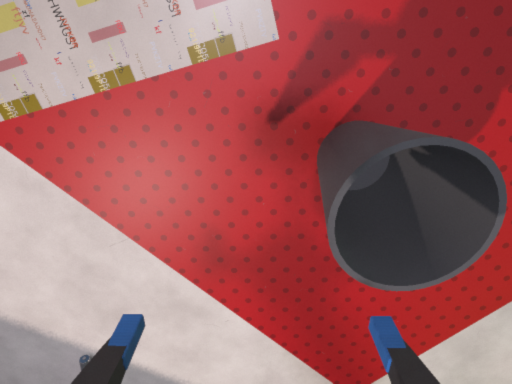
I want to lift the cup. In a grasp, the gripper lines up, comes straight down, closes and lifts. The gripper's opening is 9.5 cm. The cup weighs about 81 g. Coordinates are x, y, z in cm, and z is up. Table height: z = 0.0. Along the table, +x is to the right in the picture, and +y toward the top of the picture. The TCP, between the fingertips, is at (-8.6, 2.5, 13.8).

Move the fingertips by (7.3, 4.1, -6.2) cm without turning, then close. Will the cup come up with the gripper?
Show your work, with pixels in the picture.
Open fingertips: (303, 176) and (475, 177)
Their height above the table: 7.6 cm
Way in: clear.
The fingers overlap it by 2.8 cm from their tips.
Width at the pads: 8.0 cm
Once gripped, the pads press on it about 20° from head-on.
Weight: about 81 g
Center of mass: (375, 181), 1.3 cm horizontally from the middle of where it's gripped
The pads can hold that.
Answer: Yes.
